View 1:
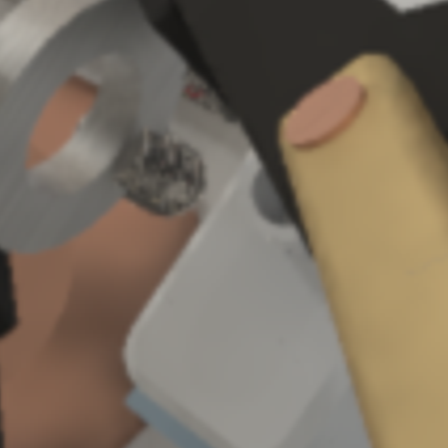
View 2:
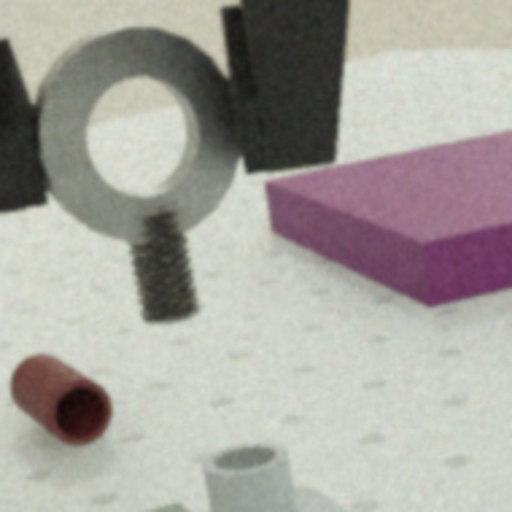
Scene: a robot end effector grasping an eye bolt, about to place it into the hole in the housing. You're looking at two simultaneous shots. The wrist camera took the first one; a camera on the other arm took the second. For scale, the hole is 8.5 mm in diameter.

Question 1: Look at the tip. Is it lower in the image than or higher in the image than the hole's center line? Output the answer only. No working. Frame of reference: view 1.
Lower
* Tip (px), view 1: (171, 179)
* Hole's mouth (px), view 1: (289, 188)
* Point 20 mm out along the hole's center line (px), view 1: (221, 139)
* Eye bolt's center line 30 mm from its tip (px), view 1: (27, 89)
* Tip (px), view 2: (171, 316)
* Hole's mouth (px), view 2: (244, 458)
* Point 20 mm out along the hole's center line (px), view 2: (220, 314)
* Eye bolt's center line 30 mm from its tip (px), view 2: (127, 76)
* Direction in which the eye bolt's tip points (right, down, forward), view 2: [0.13, 0.91, 0.40]
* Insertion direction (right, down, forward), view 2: [0.13, 0.91, 0.40]
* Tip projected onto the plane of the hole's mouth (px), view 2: (198, 466)
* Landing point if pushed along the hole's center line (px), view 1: (246, 226)
